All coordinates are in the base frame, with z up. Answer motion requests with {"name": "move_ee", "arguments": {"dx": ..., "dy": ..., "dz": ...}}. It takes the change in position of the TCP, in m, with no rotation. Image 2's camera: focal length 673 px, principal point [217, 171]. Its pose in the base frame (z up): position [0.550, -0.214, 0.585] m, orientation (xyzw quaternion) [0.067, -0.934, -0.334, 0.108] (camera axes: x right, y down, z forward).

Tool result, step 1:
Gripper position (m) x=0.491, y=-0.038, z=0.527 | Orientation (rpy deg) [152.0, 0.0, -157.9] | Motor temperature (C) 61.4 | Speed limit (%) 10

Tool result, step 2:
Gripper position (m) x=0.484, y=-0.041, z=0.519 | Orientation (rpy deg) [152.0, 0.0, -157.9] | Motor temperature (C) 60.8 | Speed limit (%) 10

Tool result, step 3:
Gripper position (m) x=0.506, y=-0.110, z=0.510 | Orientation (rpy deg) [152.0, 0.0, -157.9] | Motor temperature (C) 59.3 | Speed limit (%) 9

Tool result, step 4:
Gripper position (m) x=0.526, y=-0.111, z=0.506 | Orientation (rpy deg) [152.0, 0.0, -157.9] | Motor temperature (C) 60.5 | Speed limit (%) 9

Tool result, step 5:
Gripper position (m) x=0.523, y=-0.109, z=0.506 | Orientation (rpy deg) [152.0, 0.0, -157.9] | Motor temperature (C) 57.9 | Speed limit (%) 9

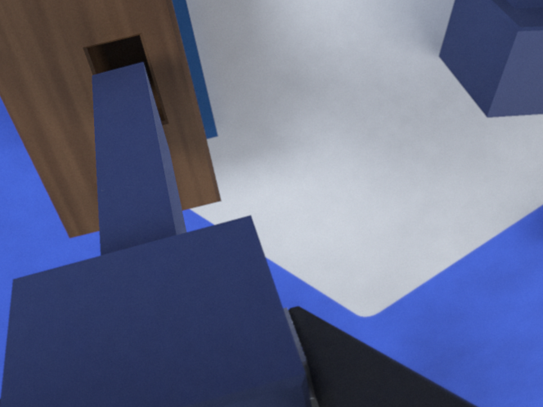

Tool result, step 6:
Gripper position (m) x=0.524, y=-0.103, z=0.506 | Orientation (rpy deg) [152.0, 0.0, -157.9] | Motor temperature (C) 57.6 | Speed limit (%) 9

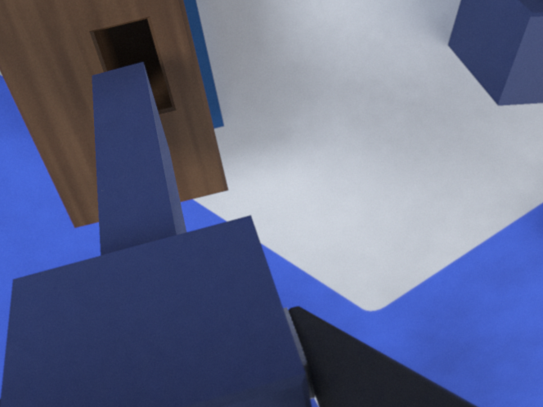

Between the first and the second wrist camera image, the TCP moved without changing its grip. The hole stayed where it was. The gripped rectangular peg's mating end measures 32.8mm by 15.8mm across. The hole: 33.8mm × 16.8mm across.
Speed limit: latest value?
9%

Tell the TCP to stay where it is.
{"name": "move_ee", "arguments": {"dx": 0.000, "dy": 0.000, "dz": 0.000}}
